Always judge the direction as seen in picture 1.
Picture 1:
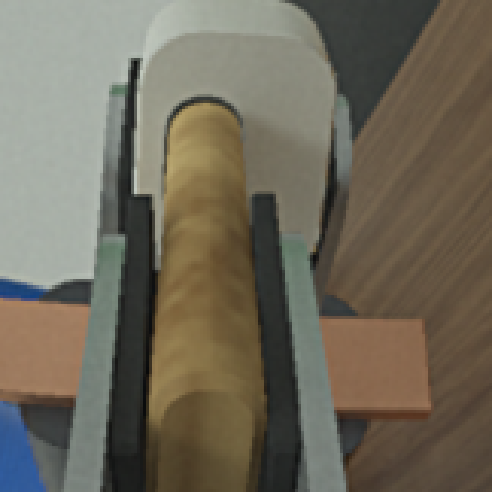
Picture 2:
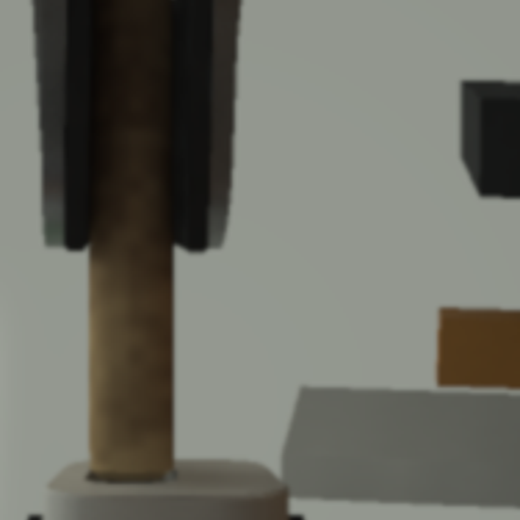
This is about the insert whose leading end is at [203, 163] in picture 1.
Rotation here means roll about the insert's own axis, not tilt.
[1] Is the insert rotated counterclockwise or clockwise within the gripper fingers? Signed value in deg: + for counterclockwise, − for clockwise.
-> -4

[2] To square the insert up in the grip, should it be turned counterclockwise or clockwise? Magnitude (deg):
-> counterclockwise, 4°
